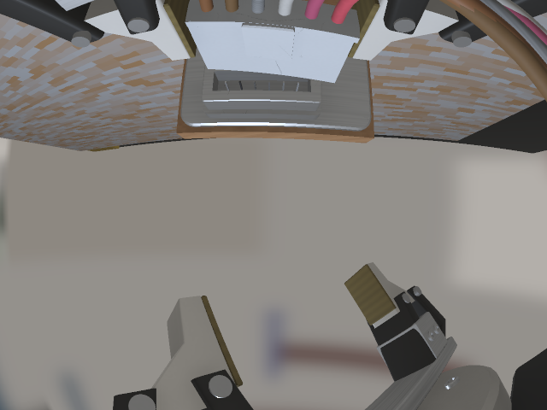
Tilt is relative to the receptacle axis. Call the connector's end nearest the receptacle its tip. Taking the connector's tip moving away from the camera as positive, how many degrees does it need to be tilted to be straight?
2°
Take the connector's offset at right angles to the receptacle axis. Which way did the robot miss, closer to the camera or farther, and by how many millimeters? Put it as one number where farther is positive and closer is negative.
-6 mm
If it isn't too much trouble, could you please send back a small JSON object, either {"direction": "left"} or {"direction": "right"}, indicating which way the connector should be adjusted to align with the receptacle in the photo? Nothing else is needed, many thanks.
{"direction": "left"}
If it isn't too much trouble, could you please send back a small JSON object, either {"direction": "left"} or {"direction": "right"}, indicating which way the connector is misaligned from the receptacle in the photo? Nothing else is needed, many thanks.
{"direction": "right"}
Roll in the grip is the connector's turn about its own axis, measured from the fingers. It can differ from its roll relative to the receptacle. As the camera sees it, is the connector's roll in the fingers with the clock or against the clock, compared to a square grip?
with the clock
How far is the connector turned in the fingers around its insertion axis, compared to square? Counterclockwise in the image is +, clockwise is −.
-8°
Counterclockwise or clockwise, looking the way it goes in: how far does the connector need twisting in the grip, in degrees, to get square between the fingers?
counterclockwise, 8 degrees
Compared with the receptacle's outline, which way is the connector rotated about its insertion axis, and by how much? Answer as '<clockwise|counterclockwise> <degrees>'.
clockwise 7
